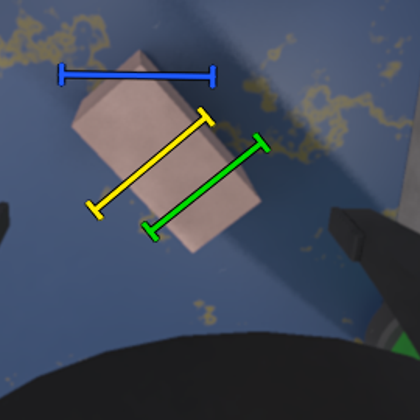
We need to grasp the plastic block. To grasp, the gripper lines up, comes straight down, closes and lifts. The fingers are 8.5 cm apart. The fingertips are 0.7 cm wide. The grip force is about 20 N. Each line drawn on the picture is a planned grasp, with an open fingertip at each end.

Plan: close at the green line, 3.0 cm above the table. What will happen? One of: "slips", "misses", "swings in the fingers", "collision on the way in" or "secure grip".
secure grip
